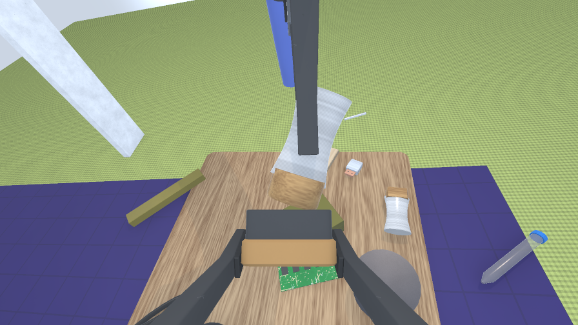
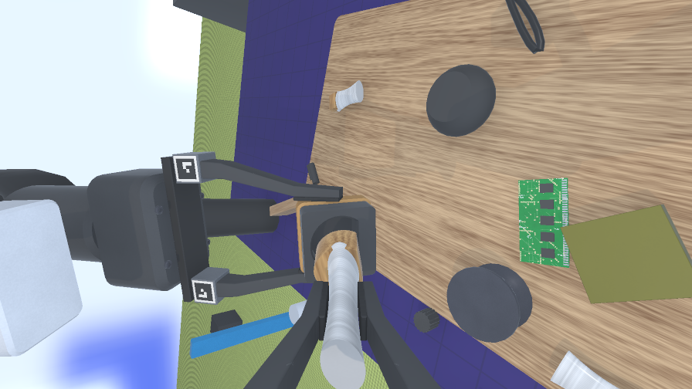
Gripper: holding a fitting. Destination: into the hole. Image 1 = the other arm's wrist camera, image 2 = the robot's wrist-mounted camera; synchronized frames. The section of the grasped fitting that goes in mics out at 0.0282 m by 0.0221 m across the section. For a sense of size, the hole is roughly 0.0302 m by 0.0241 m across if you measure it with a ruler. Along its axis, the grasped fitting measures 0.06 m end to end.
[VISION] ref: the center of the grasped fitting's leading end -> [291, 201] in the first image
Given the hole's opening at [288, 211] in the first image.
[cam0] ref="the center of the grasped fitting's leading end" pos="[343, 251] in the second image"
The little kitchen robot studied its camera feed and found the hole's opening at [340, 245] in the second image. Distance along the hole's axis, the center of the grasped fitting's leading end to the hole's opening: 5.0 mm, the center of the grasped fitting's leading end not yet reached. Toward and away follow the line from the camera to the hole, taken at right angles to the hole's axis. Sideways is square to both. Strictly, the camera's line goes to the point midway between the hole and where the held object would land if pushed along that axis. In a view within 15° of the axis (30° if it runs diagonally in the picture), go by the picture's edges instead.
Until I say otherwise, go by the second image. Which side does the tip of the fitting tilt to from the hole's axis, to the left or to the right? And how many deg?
19 degrees right
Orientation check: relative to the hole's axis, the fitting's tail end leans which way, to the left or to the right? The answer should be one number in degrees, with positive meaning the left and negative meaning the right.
19
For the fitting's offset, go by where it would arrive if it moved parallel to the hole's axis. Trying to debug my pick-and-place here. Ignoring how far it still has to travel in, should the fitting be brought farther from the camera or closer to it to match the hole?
Closer
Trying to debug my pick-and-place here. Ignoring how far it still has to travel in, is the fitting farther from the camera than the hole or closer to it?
Farther
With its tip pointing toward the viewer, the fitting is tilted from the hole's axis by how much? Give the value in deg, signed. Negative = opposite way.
11
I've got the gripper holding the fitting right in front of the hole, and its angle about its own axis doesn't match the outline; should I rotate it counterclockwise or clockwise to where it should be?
Rotate it 9° clockwise.
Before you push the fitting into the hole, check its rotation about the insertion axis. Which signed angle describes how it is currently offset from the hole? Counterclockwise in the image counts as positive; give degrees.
+9°
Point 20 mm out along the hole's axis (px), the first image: [288, 173]
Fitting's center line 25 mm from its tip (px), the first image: [305, 156]
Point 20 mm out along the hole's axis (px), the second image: [349, 260]
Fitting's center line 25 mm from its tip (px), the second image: [343, 288]
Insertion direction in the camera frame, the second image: [-0.22, -0.21, 0.95]
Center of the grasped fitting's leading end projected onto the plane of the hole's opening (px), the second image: [341, 247]
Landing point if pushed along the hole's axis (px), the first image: [291, 211]
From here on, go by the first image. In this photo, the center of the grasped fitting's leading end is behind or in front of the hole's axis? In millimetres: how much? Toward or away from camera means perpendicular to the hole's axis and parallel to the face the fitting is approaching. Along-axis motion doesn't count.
0.5 mm behind
